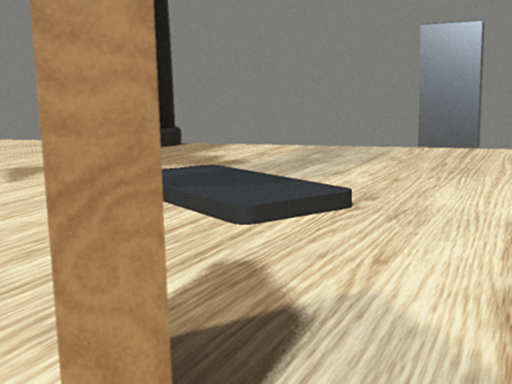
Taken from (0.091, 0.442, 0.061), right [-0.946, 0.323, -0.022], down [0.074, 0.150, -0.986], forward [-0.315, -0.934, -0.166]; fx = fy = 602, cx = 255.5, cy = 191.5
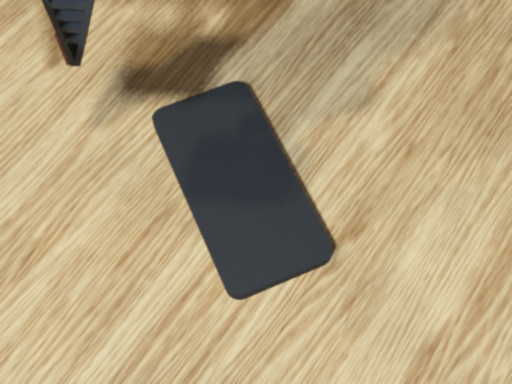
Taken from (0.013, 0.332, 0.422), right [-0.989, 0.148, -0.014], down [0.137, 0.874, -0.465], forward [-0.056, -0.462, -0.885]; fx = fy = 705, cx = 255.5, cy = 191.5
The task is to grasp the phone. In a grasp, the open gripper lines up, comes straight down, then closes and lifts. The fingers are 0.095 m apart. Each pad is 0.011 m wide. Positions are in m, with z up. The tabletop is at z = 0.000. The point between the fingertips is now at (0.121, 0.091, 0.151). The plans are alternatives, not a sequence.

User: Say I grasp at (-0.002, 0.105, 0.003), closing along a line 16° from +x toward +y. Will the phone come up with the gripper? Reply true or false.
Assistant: true

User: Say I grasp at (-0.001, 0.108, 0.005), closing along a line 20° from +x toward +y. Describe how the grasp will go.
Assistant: It's held firmly, and lifts cleanly.
